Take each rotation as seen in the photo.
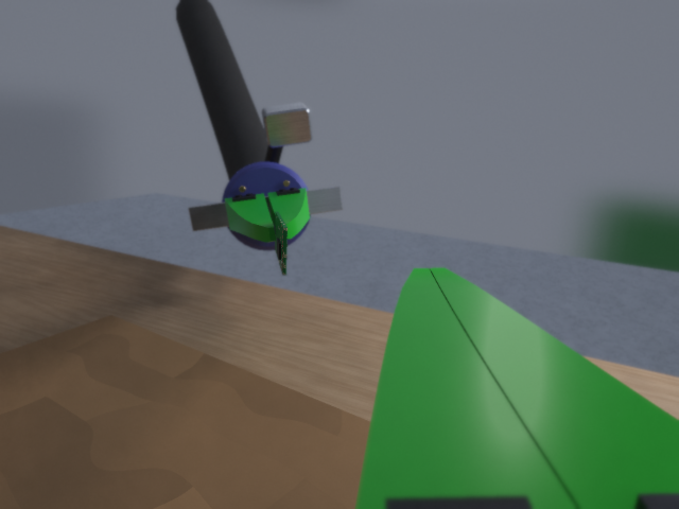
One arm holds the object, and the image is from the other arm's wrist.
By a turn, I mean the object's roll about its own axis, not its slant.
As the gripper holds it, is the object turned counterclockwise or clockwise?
clockwise
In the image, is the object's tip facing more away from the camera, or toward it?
toward
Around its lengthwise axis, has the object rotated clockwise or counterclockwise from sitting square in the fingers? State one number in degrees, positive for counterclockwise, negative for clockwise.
-9.8
